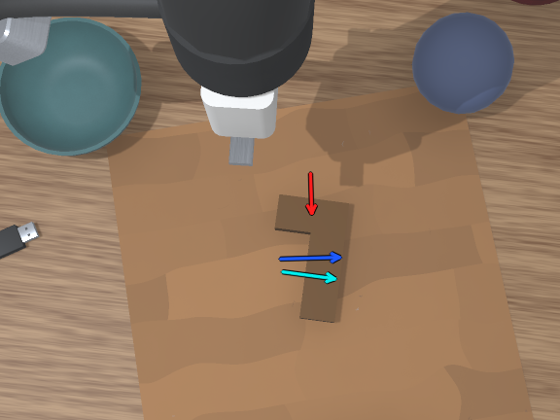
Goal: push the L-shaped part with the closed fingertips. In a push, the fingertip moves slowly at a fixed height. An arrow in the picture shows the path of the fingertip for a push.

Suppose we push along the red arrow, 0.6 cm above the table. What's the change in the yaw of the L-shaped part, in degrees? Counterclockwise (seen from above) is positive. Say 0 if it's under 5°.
0
